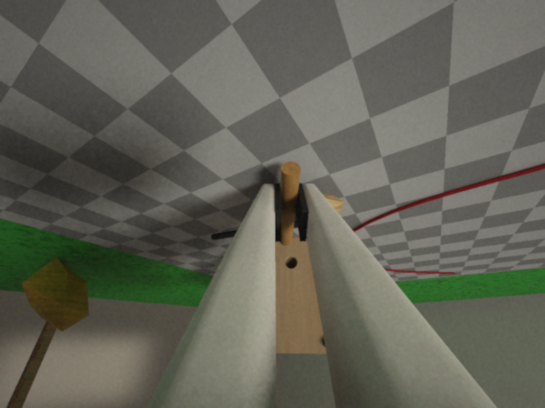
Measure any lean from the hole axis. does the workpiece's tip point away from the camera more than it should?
no
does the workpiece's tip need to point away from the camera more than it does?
yes
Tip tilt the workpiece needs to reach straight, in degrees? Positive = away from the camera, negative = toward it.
+5°
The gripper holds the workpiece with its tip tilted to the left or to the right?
The tip is tilted to the left.
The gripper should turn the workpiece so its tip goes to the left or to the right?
So the tip goes to the right.
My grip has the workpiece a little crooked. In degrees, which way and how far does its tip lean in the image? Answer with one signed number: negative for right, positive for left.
8°
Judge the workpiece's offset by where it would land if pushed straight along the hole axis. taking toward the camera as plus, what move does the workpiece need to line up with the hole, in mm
+4.6 mm
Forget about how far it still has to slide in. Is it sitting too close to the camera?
No
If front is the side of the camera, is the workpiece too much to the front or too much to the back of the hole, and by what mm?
Too much to the back, 4.6 mm.
